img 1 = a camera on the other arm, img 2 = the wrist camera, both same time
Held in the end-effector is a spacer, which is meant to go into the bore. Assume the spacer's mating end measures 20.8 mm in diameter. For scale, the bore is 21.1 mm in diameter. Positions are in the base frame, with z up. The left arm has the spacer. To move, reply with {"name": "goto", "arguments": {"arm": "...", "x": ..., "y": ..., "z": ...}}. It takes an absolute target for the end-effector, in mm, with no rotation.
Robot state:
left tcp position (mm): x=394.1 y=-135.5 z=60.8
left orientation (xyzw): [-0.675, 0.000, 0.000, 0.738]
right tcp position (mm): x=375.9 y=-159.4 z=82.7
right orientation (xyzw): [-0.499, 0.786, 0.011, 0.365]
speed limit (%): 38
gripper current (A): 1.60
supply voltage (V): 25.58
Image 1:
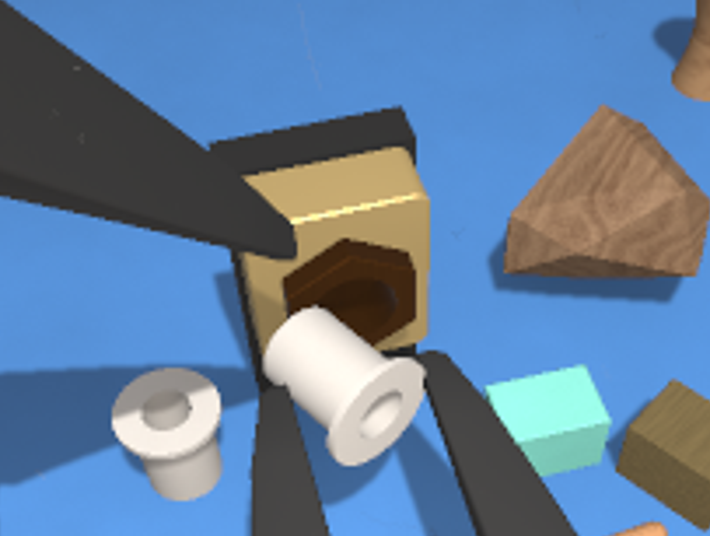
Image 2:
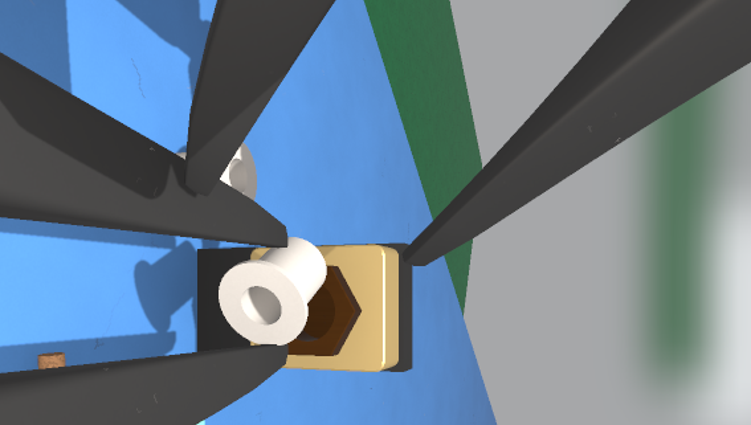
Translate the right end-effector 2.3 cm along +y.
{"name": "goto", "arguments": {"arm": "right", "x": 375.9, "y": -136.4, "z": 82.7}}
